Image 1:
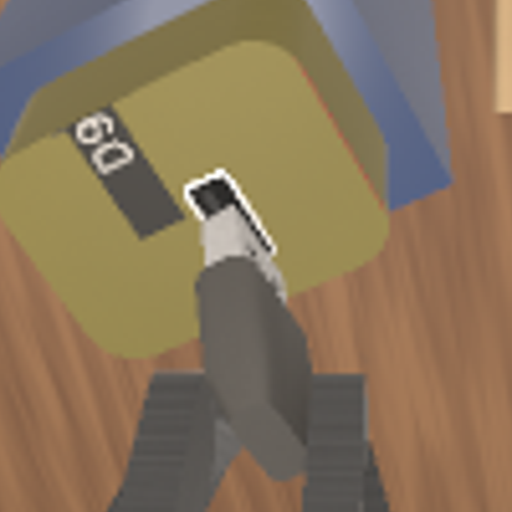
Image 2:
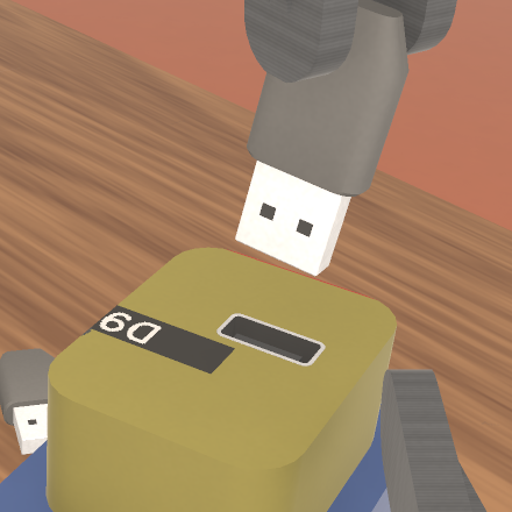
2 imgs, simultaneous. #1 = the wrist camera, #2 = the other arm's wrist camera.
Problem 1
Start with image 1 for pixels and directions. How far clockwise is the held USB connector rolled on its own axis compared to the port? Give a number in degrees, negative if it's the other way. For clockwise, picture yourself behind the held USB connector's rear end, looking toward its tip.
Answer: 1

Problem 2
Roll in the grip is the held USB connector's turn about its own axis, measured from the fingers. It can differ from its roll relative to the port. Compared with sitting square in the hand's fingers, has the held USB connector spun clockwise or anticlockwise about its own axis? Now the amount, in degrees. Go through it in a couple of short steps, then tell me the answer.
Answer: Across its tip, its midline runs from (225, 257) to (258, 240)
Square in the fingers, that would run from (223, 250) to (261, 246)
So it's rolled about 25° anticlockwise
Final answer: 25 degrees anticlockwise

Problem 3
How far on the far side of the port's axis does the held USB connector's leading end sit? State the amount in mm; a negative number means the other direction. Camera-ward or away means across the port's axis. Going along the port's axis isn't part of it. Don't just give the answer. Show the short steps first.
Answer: Image 1: tip at (242, 248), port at (230, 221)
Image 2: tip at (281, 253), port at (270, 339)
Let g be the gap along the axis, d the offset away from image 1's camera, and s the offset to the right in image 1
s ≈ 1.9 mm
In image 1 it looks 2.9 mm out along the axis: 0.52 g + 0.85 d - 0.01 s = 2.9
In image 2 it looks 11.2 mm out along the axis: 0.83 g - 0.47 d + 0.3 s = 11.2
Solving: g = 11.0 mm, d = -3.3 mm
Final answer: -3.3

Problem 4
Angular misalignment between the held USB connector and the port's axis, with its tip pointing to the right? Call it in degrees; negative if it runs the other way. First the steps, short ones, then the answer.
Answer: Tip at (242, 248)
30 mm back along its center line: (267, 417)
If it were straight, that would be at (221, 409)
The difference has a component of 47.2 px to the right
At about 10.03 px/mm, that's 47.2 / 10.03 = 4.7 mm
Its rear end leans asin(4.7 / 30) = 9° that way, so its tip points to the left
Final answer: -9

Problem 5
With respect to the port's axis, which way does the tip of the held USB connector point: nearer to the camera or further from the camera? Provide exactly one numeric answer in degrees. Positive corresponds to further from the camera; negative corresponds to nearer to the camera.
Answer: -1
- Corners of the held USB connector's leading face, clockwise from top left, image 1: (199, 221), (233, 203), (283, 275), (250, 292)
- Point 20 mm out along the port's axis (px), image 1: (216, 312)
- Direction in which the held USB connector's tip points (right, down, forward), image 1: [-0.18, -0.59, 0.78]
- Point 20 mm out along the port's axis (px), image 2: (289, 205)
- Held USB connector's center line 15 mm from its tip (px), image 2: (313, 148)
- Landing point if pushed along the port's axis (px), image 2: (271, 323)
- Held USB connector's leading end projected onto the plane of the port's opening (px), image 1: (248, 201)
